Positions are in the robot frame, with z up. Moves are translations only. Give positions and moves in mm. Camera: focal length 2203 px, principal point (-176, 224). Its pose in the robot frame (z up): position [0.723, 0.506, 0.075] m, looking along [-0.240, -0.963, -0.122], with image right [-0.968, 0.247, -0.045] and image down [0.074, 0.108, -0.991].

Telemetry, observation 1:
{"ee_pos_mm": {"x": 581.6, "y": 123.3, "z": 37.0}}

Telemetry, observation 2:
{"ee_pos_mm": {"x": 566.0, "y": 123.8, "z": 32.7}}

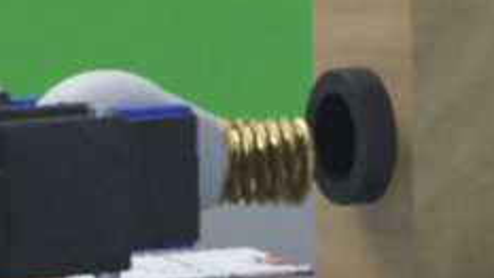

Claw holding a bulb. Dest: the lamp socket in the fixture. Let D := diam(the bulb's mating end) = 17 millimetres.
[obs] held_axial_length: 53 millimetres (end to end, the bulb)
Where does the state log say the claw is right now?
{"x": 566.0, "y": 123.8, "z": 32.7}

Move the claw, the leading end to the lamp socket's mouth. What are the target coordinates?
{"x": 554.1, "y": 114.0, "z": 36.0}

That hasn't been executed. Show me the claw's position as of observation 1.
{"x": 581.6, "y": 123.3, "z": 37.0}
